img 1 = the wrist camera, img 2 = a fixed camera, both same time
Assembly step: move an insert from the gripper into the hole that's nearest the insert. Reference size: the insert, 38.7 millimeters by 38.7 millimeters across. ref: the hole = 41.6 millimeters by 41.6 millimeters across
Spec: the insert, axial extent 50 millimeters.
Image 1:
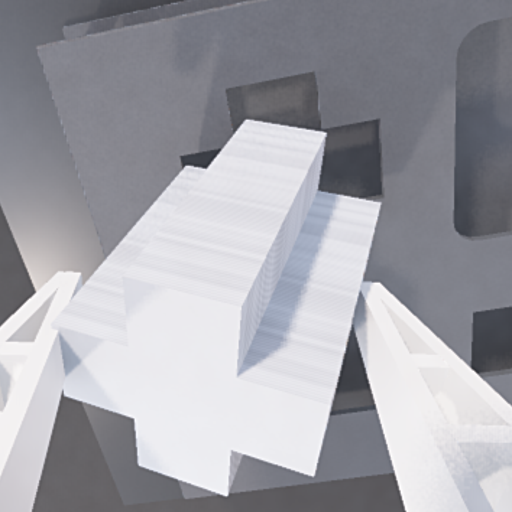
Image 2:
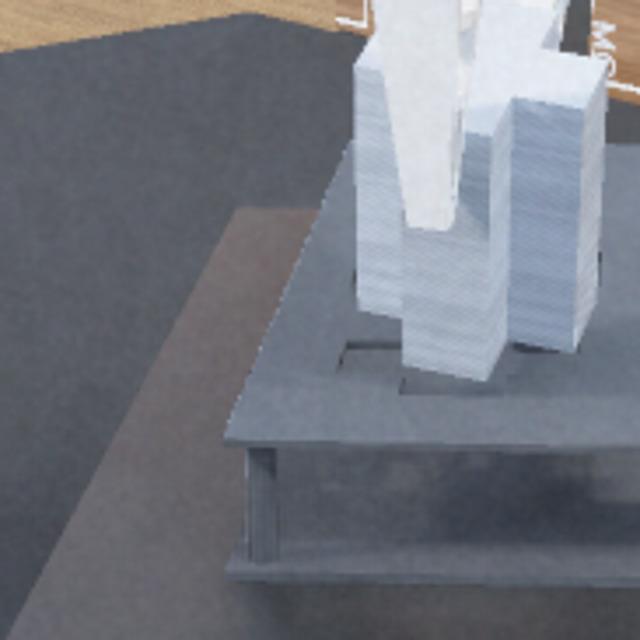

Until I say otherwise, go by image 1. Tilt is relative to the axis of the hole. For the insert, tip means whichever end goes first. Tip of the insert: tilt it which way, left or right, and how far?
20.9° to the left
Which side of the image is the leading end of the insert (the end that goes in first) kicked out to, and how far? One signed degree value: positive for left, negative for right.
-20.9°
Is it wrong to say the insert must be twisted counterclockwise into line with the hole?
No
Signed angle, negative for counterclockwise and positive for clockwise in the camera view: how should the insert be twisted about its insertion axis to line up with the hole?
-13.5°
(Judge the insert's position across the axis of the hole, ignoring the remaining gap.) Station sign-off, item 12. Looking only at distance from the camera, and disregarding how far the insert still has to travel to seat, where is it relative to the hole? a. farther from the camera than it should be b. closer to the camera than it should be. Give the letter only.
a
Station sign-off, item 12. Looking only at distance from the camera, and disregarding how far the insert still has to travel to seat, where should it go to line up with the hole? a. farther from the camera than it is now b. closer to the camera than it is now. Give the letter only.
b
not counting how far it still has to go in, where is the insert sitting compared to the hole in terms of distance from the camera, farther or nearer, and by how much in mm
farther, 3.1 mm
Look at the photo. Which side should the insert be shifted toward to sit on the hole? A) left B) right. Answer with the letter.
B
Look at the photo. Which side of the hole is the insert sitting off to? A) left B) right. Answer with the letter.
A
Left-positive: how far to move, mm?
-3.5 mm
